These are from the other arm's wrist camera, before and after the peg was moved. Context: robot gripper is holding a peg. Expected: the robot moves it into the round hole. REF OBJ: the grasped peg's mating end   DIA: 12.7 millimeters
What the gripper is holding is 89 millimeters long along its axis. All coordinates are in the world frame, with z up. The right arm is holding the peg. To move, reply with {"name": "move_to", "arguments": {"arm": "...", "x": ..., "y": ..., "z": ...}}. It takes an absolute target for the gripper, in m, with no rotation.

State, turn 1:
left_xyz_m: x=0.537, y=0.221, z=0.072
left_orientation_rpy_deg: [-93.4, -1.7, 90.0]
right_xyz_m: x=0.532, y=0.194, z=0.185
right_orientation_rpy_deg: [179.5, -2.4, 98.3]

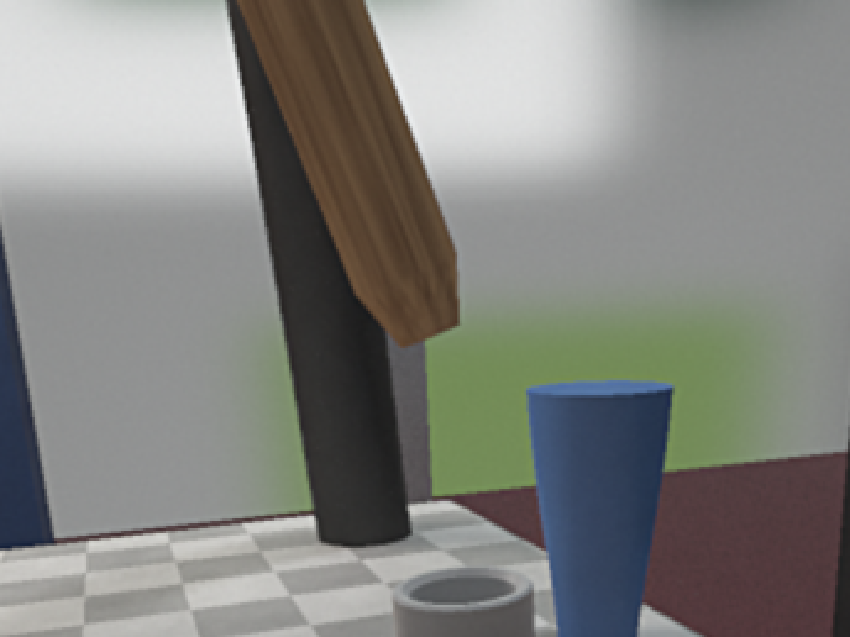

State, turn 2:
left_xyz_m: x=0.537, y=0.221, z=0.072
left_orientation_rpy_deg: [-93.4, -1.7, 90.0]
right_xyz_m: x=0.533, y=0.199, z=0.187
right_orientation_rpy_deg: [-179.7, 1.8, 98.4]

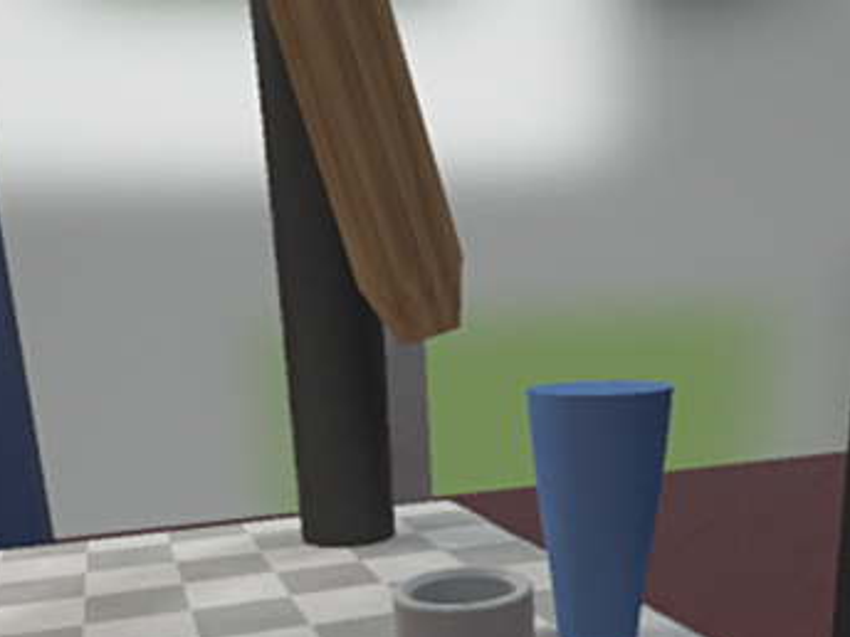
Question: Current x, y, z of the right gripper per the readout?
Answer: x=0.533, y=0.199, z=0.187

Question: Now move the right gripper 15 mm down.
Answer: {"name": "move_to", "arguments": {"arm": "right", "x": 0.533, "y": 0.199, "z": 0.172}}
